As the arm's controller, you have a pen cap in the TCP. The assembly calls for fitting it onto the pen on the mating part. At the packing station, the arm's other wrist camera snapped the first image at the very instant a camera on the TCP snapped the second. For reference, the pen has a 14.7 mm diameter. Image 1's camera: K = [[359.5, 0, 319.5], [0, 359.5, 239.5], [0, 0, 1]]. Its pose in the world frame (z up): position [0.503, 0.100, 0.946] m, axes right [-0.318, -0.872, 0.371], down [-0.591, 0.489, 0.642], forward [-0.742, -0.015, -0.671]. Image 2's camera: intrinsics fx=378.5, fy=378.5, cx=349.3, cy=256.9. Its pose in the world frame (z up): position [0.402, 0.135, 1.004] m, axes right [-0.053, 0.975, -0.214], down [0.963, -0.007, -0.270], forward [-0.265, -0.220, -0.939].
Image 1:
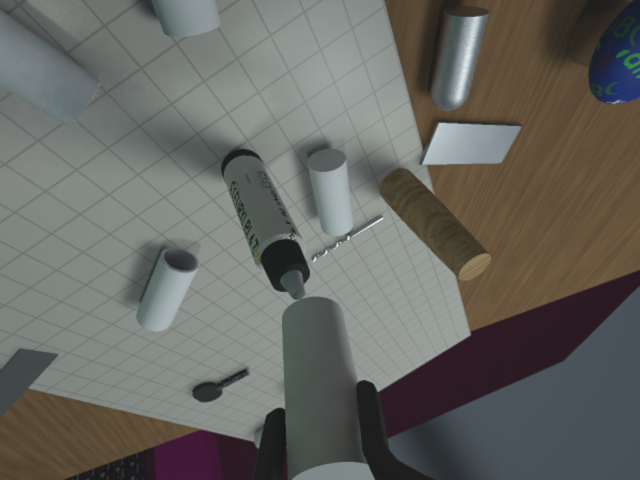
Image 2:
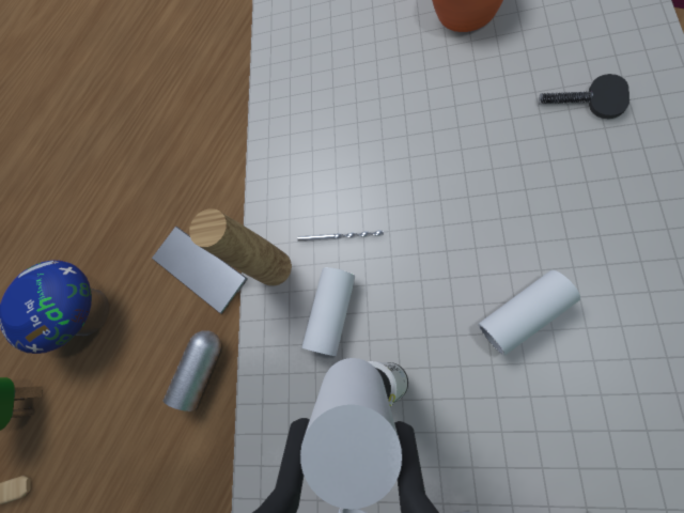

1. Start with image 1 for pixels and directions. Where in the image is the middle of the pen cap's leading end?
[312, 317]

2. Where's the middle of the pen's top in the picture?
[298, 295]

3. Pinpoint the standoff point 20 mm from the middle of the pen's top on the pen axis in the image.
[322, 349]

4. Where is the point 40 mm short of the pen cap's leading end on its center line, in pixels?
[331, 464]

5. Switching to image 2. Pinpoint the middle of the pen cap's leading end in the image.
[352, 389]

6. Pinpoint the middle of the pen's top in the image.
[361, 391]

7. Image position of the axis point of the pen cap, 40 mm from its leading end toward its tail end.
[351, 448]

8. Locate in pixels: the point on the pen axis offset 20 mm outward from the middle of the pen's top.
[347, 395]

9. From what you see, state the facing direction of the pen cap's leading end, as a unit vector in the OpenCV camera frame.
[0.02, 0.07, 1.00]

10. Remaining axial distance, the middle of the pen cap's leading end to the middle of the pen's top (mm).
9.0 mm

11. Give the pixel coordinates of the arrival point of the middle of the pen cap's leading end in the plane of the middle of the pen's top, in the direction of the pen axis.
[358, 387]

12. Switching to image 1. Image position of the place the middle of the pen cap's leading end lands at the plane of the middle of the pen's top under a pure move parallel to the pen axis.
[302, 295]

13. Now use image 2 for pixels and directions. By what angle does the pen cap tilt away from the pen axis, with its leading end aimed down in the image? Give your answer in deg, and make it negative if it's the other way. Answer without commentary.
-12

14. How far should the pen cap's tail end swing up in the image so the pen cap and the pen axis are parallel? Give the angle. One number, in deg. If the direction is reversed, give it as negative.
12

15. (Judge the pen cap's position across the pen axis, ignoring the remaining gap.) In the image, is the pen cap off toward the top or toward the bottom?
Top

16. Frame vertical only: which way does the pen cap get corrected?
Toward the bottom

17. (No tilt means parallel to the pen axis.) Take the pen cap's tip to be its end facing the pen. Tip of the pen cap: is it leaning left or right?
Left.
